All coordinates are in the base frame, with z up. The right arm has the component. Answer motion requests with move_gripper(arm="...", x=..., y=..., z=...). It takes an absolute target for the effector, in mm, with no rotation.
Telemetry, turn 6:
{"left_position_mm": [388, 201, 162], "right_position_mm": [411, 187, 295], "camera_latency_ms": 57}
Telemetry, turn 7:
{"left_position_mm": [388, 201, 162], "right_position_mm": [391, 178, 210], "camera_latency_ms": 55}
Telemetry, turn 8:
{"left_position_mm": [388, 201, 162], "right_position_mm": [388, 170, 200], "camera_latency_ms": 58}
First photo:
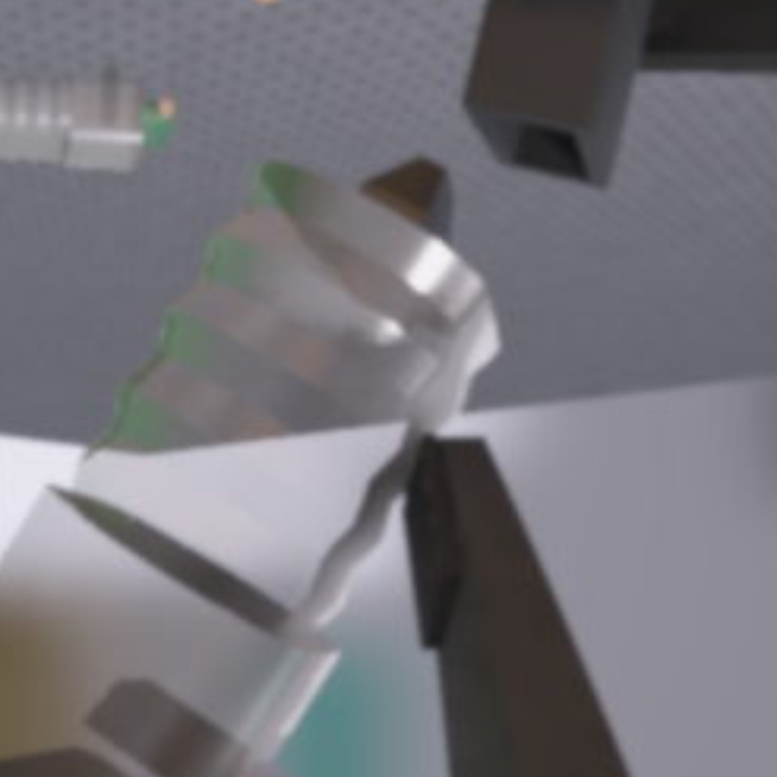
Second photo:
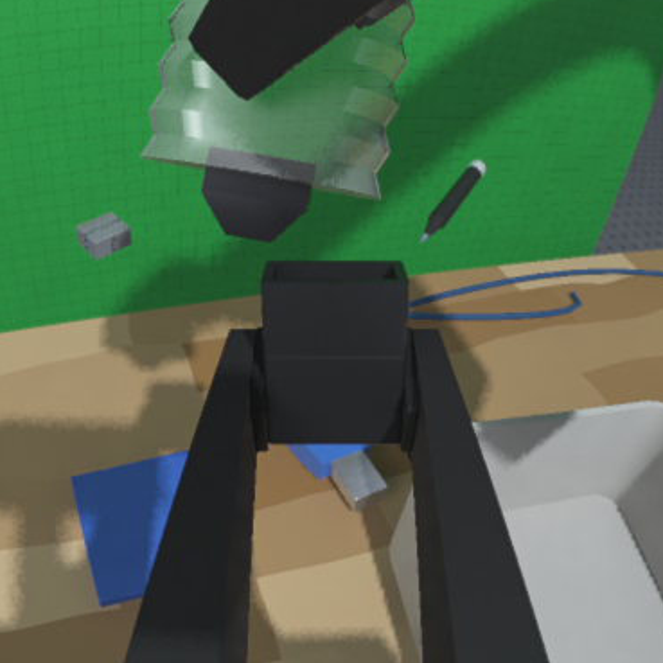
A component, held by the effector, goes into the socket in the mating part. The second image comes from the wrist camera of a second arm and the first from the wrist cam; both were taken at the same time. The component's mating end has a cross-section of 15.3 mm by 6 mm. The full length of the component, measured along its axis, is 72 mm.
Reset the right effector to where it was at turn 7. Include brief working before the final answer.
Now at [388, 170, 200]
Move by [3, 8, 10]
x: 388 + 3 = 391
y: 170 + 8 = 178
z: 200 + 10 = 210
Answer: move_gripper(arm="right", x=391, y=178, z=210)
